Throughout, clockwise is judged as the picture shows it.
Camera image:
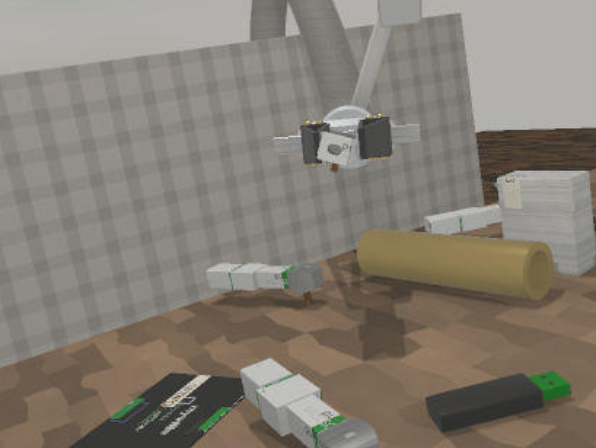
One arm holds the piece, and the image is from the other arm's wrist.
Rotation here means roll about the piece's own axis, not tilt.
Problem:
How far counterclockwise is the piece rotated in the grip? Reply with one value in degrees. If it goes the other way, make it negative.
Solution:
-19.7
